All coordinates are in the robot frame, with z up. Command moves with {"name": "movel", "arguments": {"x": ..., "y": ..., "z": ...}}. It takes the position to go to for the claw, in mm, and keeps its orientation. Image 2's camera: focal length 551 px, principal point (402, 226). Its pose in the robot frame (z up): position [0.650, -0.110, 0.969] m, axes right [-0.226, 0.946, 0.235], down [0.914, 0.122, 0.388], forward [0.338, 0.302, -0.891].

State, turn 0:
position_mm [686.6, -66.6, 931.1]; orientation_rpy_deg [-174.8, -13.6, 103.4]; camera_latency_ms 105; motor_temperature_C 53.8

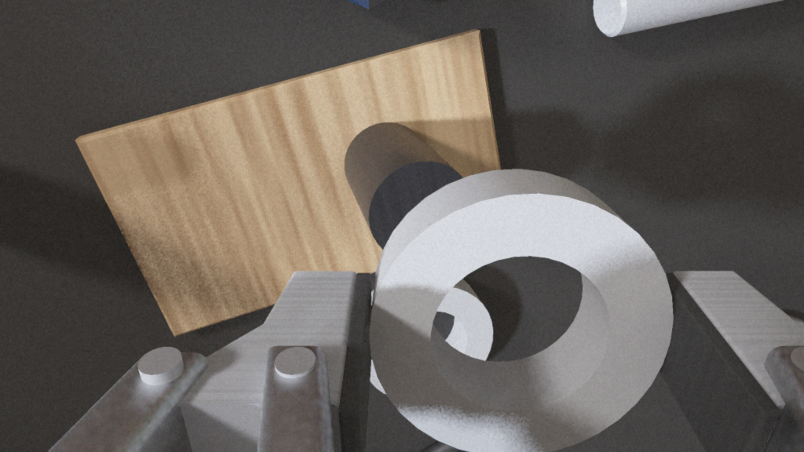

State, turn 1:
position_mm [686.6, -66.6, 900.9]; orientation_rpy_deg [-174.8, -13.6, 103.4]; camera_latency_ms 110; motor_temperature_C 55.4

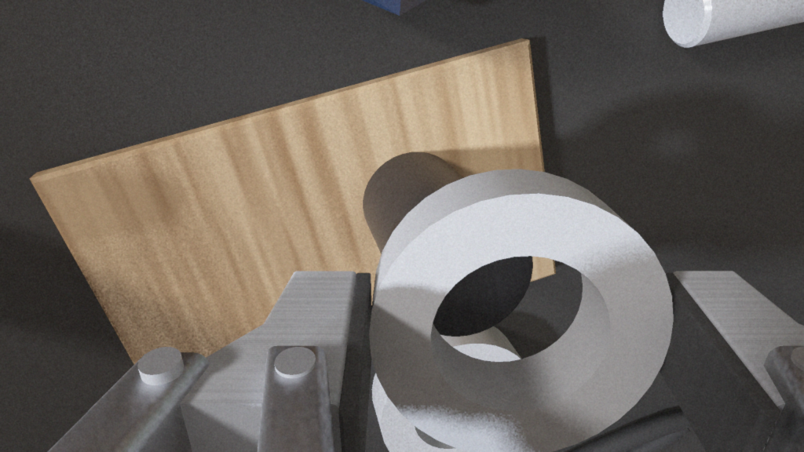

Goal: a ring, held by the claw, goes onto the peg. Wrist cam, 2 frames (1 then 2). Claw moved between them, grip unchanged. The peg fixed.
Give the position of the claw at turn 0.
[686.6, -66.6, 931.1]
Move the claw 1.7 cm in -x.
{"name": "movel", "arguments": {"x": 669.6, "y": -66.6, "z": 900.9}}
